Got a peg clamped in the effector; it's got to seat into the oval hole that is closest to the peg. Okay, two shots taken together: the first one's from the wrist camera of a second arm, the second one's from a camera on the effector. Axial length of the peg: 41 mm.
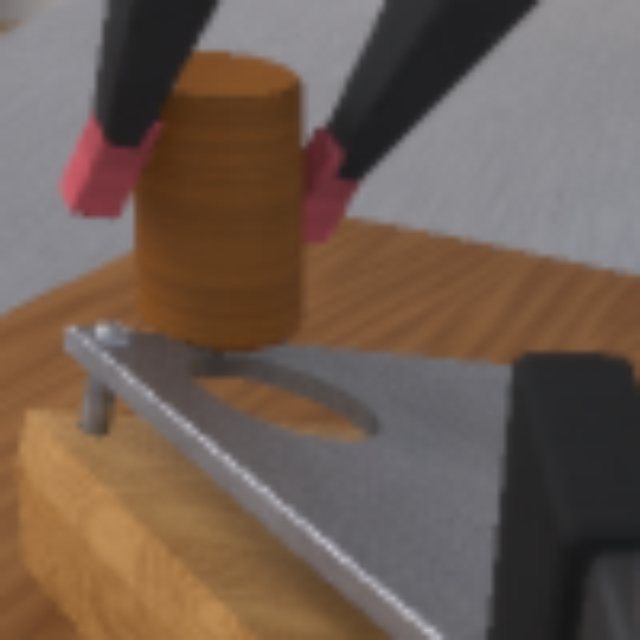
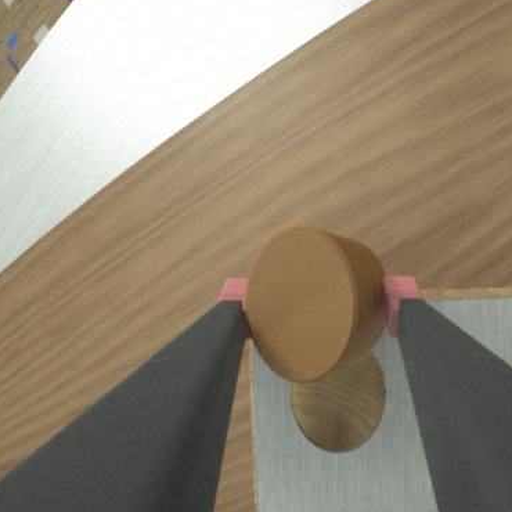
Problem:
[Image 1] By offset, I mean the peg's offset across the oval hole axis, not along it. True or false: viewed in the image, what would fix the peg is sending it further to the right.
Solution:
True
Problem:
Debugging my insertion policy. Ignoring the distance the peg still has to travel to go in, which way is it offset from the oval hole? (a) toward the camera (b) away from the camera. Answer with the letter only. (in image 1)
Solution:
b
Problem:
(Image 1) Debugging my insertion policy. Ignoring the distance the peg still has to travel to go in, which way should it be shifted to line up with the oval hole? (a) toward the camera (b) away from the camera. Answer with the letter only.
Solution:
a
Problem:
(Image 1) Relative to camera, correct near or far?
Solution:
Near
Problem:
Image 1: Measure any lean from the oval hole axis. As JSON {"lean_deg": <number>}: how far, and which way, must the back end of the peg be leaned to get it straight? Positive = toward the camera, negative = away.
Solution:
{"lean_deg": -9.6}
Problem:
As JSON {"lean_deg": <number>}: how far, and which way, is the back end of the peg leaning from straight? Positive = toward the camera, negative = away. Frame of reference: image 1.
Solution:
{"lean_deg": 9.6}
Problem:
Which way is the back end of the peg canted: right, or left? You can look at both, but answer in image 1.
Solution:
It's canted left.
